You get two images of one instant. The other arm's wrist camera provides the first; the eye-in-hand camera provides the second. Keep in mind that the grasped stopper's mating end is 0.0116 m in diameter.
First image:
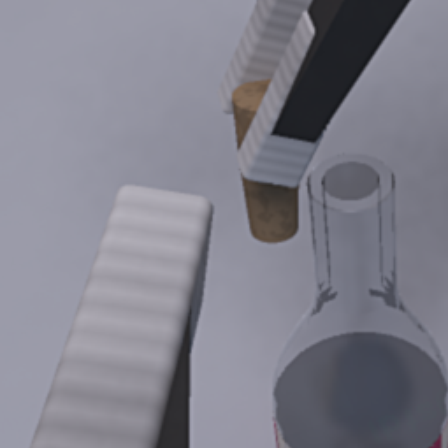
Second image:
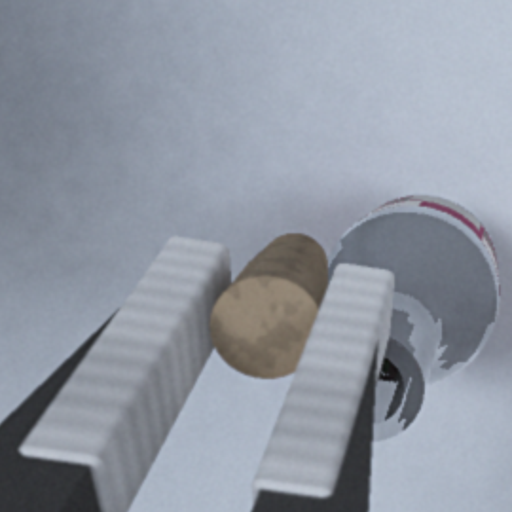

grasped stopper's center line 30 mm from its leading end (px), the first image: (264, 98)
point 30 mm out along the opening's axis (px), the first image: (345, 66)
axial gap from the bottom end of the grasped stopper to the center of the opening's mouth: 3.1 mm
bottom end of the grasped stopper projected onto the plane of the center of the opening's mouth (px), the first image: (275, 240)
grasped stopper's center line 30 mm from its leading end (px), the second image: (267, 326)
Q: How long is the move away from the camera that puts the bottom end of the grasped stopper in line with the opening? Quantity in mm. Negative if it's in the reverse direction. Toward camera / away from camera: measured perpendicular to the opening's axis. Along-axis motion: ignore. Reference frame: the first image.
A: 16.0
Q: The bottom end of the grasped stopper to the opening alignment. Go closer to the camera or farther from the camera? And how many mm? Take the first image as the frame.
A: farther, 16.0 mm
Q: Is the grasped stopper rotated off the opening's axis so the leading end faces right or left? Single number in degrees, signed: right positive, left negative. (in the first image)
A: -1
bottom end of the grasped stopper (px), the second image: (295, 264)
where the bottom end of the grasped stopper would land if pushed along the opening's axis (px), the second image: (300, 260)
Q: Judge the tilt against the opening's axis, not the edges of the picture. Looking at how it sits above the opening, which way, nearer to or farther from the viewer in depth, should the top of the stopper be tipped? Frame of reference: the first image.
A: Toward the viewer
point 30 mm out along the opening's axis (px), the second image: (328, 469)
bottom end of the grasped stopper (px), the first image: (274, 229)
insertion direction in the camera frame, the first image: [0.02, 0.73, 0.68]
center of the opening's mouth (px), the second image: (366, 389)
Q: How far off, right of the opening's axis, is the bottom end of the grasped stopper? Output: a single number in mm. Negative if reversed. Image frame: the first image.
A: -16.4
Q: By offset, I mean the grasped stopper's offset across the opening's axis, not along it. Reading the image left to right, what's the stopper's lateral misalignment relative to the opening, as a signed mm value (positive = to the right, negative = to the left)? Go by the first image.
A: -16.4 mm
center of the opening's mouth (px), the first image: (350, 180)
